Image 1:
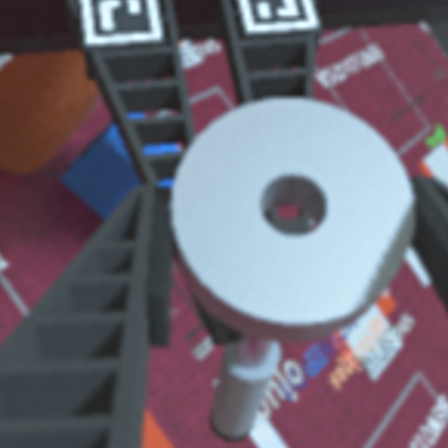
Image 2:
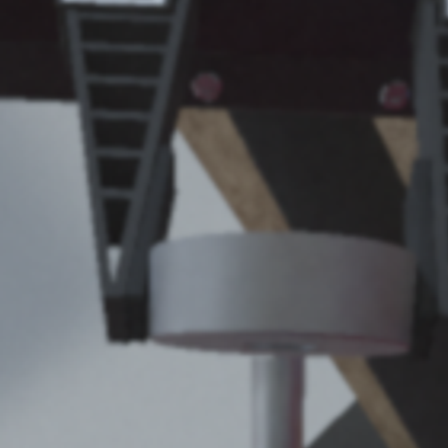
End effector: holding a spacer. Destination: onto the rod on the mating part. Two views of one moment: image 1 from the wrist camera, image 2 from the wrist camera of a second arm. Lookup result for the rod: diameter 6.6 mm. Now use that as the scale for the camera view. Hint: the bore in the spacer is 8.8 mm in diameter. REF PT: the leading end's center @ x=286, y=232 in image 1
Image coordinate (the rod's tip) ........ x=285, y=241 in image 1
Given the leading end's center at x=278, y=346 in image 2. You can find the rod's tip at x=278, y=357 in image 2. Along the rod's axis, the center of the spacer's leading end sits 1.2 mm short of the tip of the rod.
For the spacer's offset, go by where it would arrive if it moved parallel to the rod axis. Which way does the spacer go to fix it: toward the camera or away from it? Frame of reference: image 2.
Away from the camera, 1 mm.
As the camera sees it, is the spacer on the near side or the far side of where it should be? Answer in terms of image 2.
the near side
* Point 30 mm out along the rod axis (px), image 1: x=319, y=128
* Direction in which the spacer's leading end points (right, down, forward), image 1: [-0.07, 0.39, 0.92]
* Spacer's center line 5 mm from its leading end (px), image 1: x=290, y=219
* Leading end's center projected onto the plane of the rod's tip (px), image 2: x=278, y=357
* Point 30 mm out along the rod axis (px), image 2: x=283, y=78
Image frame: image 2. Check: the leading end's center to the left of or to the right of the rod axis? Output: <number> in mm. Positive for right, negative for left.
0
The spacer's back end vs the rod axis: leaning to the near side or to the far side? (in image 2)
Far side
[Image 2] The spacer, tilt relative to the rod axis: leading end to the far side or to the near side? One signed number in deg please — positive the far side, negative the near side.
-4
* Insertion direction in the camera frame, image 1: [-0.09, 0.45, 0.89]
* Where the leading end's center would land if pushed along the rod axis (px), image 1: x=285, y=236
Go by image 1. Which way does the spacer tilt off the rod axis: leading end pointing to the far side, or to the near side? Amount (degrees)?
Far side, 4°
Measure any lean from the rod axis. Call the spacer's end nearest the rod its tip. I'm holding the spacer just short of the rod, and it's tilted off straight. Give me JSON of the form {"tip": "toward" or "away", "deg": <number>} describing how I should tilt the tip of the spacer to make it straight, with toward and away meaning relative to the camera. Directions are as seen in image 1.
{"tip": "toward", "deg": 4}
